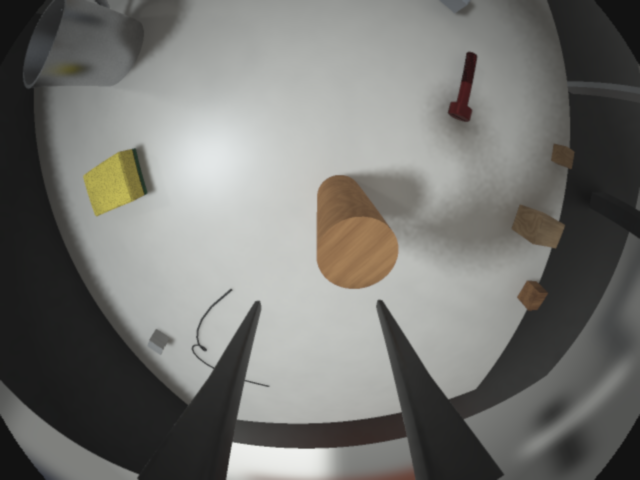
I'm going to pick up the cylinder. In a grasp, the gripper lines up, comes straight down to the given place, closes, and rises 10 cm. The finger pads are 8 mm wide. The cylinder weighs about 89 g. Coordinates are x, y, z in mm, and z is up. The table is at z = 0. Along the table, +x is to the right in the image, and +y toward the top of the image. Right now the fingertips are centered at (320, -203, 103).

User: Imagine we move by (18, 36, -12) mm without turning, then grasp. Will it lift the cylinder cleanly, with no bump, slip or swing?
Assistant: Yes

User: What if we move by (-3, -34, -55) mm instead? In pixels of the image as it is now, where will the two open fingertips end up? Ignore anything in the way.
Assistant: (275, 290) and (355, 290)

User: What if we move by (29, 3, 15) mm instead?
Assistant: (307, 319) and (428, 312)

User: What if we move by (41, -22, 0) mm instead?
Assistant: (327, 328) and (426, 321)

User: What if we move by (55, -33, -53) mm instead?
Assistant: (341, 290) and (415, 287)

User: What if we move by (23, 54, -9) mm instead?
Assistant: (295, 214) and (424, 215)

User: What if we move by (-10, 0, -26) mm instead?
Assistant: (254, 279) and (354, 279)

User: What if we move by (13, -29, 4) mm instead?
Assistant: (285, 339) and (389, 336)
